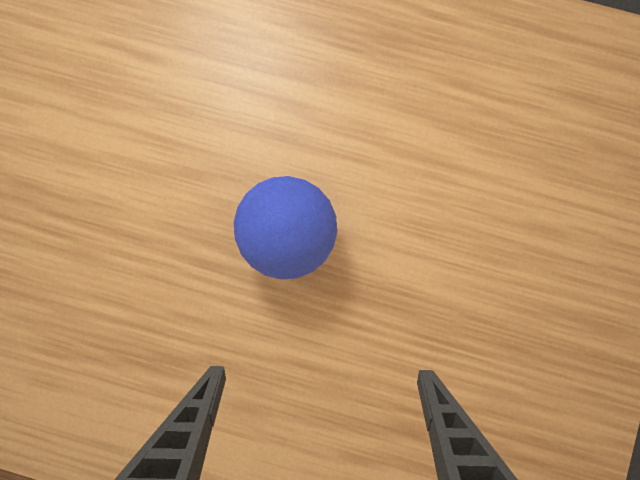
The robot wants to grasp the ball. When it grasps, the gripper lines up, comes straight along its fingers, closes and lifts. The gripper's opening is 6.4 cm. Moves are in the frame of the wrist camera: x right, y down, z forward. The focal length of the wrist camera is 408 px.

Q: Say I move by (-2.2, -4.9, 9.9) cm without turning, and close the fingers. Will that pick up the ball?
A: Yes.

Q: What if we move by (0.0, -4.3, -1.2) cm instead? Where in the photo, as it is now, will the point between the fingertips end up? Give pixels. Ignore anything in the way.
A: (321, 246)

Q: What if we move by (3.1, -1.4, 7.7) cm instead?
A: (380, 298)
